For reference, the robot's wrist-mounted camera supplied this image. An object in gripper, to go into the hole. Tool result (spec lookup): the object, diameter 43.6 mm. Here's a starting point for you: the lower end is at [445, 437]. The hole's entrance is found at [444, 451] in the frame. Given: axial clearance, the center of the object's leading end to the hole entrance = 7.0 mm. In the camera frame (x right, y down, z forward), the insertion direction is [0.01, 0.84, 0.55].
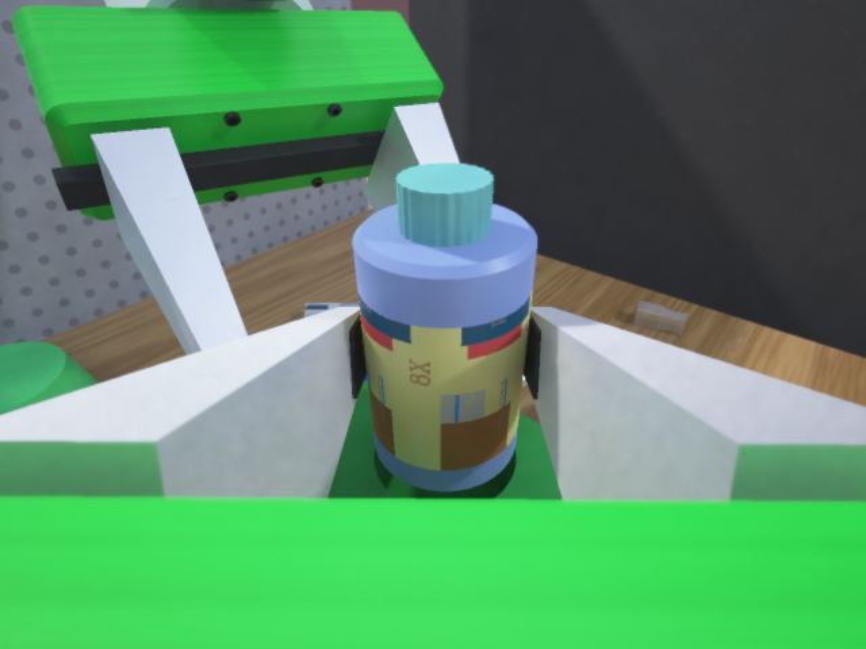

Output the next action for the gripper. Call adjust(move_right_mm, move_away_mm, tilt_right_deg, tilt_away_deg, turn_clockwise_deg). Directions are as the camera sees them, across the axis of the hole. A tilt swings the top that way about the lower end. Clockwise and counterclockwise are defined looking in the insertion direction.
adjust(0.0, 0.4, 0, 0, 0)
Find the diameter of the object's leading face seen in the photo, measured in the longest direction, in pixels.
127 px
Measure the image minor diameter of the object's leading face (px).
95 px
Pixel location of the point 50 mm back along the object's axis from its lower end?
[444, 300]
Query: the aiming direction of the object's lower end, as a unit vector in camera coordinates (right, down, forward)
[0.01, 0.83, 0.55]
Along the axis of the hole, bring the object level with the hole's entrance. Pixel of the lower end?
[444, 452]
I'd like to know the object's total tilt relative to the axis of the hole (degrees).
0°
